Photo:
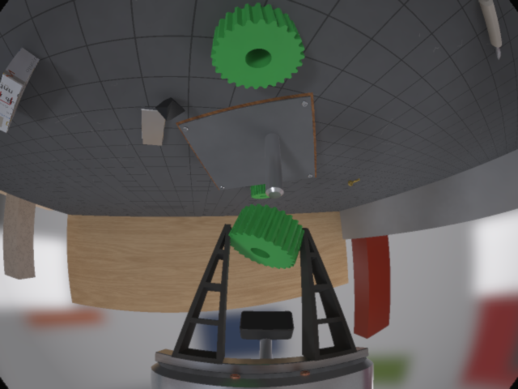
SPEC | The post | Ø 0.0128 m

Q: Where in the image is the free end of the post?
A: [274, 195]
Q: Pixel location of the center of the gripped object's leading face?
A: [271, 225]
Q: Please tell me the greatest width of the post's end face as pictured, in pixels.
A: 13 px
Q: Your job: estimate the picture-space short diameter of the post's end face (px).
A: 7 px
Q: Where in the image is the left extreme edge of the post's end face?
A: [268, 195]
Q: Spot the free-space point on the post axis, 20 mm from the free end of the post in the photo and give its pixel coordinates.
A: [275, 220]
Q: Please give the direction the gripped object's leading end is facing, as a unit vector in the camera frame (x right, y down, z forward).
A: [0.37, -0.73, 0.58]
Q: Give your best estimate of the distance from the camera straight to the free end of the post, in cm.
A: 13.8 cm
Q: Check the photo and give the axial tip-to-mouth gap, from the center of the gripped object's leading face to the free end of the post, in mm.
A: 19.4 mm
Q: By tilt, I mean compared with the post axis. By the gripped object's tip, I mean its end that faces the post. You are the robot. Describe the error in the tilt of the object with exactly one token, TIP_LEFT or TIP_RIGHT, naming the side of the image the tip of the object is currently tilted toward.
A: TIP_RIGHT
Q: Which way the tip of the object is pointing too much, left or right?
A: It points too much to the right.
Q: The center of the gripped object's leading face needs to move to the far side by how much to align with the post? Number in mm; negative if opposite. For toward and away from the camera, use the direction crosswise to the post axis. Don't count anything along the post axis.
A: -8.8
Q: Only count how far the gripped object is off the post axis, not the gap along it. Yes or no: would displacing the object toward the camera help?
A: Yes
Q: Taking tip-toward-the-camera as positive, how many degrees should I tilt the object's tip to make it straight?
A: 6 degrees
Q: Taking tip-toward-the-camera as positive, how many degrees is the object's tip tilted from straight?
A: -6 degrees
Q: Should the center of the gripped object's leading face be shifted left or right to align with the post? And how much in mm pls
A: right, 2.8 mm
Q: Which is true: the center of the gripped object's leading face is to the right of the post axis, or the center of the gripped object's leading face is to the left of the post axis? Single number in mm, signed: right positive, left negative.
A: -2.8
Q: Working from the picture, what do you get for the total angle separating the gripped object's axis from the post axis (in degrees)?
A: 21 deg
